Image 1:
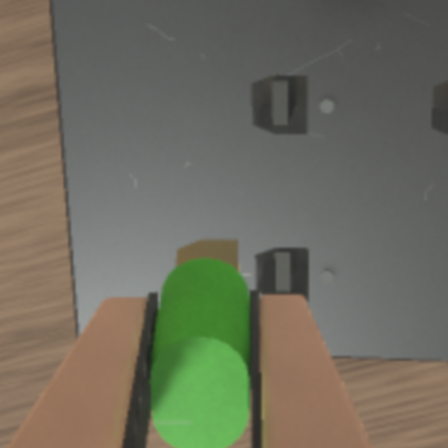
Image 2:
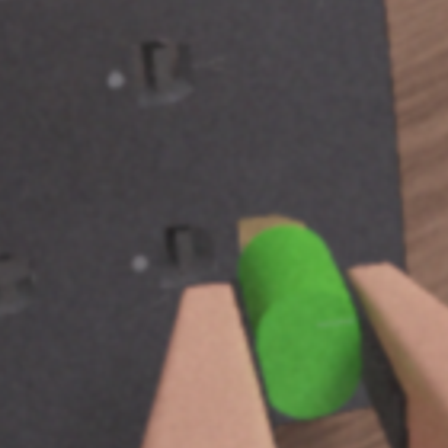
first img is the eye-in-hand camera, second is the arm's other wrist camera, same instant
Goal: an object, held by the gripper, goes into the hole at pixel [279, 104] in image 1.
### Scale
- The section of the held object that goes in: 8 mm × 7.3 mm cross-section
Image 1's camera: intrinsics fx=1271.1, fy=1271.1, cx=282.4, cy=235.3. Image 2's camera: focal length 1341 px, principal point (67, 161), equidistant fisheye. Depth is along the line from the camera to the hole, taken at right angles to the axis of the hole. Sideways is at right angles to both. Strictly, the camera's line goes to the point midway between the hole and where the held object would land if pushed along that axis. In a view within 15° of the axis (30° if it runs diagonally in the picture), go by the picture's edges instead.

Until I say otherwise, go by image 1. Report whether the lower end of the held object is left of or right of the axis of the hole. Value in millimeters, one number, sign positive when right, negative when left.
-0.2
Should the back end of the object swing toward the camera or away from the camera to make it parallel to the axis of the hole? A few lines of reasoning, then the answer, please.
Leading end at (208, 269)
30 mm back along its center line: (200, 387)
If it were straight, that would be at (158, 387)
The difference has a component of 14.8 px toward the camera
At about 8.79 px/mm, that's 14.8 / 8.79 = 1.7 mm
Its back end leans asin(1.7 / 30) = 3° that way, so its leading end points away from the camera
Answer: away
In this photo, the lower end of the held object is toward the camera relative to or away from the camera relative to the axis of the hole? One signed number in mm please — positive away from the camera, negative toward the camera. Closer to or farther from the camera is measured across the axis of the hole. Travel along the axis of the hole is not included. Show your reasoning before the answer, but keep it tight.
Image 1: leading end at (208, 269), hole at (279, 104)
Image 2: leading end at (272, 249), hole at (186, 254)
Let g be the gap along the axis, d the offset away from image 1's camera, and s the offset to the right in image 1
s ≈ -0.2 mm
In image 1 it looks 21.6 mm out along the axis: 0.29 g + 0.96 d = 21.6
In image 2 it looks 4.8 mm out along the axis: 0.35 g - 0.64 d - 0.69 s = 4.8
Solving: g = 35.1 mm, d = 11.9 mm
Answer: 11.9
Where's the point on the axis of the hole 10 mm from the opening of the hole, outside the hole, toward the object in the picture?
(271, 124)
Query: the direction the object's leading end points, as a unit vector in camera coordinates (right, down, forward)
[-0.03, -0.37, 0.93]
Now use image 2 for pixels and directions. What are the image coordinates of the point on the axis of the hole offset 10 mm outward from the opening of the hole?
(200, 276)
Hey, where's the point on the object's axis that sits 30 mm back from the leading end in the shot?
(307, 347)
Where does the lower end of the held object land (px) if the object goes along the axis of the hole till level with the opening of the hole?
(210, 176)
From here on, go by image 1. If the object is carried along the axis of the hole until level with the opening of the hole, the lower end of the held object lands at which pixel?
(248, 175)
